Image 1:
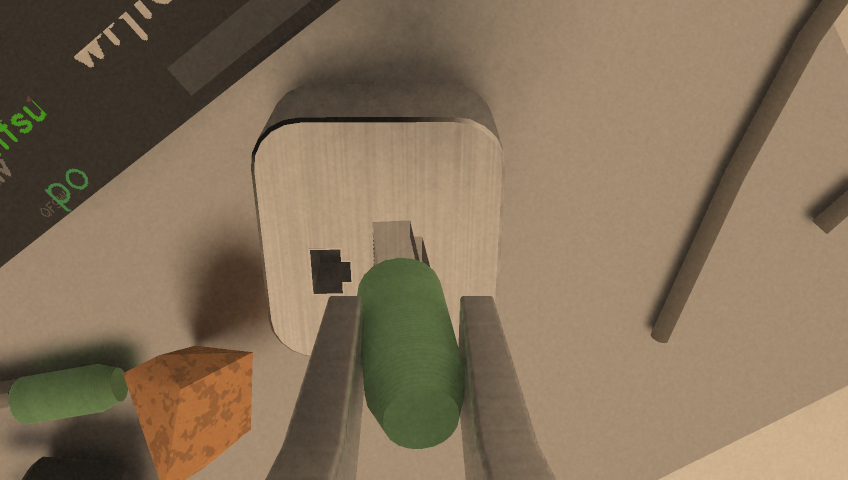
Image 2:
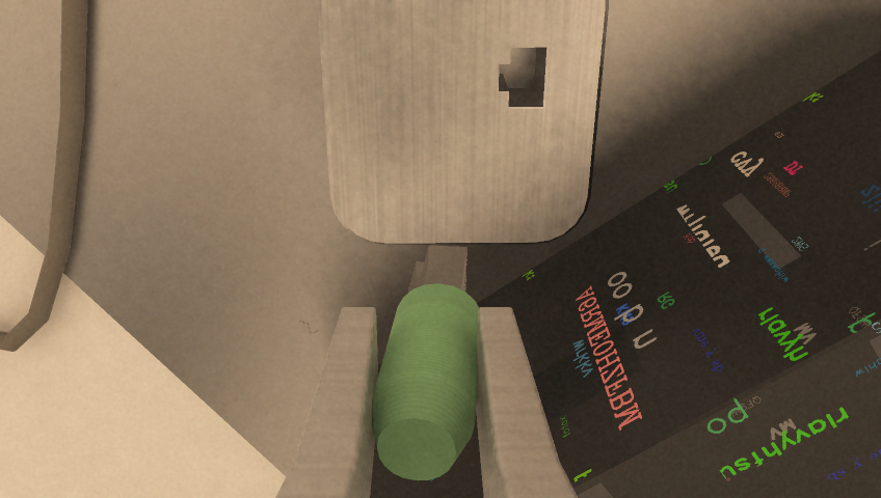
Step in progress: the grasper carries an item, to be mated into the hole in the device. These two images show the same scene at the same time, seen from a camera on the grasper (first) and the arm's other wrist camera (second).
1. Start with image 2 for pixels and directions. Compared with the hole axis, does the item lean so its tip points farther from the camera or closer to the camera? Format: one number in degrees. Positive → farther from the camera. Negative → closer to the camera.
1
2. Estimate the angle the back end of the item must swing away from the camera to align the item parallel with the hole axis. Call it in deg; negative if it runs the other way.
1
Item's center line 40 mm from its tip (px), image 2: (421, 422)
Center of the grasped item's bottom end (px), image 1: (391, 249)
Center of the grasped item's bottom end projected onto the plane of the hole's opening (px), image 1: (395, 171)
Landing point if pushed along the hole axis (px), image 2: (443, 195)
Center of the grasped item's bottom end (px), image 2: (447, 275)
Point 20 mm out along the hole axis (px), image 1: (317, 318)
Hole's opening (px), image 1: (326, 272)
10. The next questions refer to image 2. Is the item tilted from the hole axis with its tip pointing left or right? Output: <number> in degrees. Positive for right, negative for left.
6
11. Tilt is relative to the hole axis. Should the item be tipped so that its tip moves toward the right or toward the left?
Its tip should move toward the left.
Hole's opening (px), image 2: (527, 77)
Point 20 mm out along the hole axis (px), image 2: (540, 105)
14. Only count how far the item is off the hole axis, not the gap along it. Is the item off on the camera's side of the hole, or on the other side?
the other side
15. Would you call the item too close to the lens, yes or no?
No
